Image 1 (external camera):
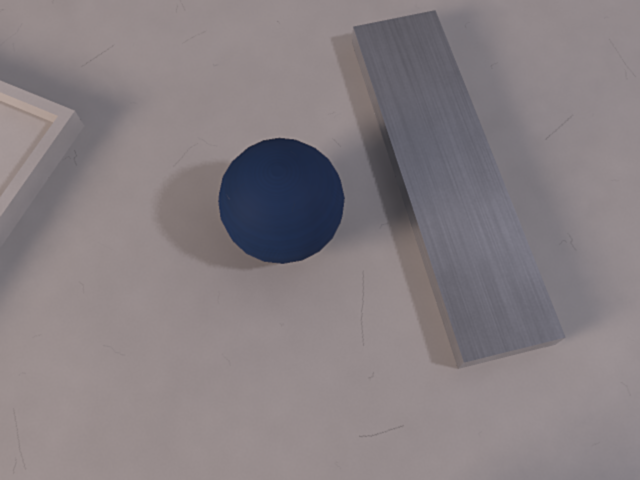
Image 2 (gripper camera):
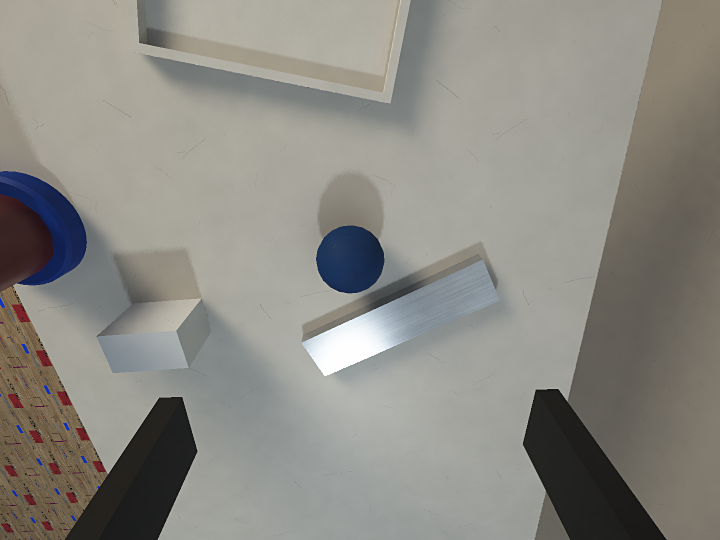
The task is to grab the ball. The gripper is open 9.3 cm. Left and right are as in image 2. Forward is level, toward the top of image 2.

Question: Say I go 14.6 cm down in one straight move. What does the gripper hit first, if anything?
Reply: Nothing
